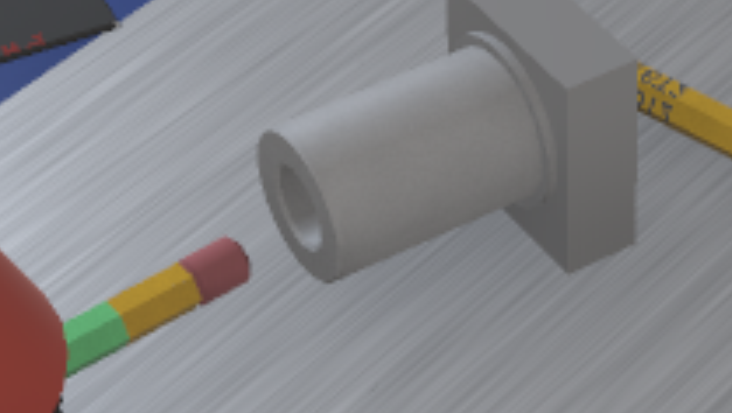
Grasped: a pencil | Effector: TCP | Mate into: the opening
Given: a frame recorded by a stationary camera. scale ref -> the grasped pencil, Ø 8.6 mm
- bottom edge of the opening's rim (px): x=314, y=246
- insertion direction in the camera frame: [0.84, -0.38, 0.38]
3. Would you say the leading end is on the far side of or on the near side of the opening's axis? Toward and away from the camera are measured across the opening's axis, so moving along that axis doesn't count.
far side
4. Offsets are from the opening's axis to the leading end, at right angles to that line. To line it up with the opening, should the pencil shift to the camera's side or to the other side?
the camera's side
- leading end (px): x=239, y=257
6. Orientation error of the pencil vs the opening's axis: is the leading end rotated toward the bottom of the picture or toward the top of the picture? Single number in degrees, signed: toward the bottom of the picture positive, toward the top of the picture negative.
-5
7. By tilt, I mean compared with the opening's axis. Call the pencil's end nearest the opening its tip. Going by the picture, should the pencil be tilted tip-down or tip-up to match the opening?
tip-down
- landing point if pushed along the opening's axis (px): x=298, y=231
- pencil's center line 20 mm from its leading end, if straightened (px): x=132, y=302
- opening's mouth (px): x=297, y=207
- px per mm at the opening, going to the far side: 2.0
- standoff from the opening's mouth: 11.4 mm
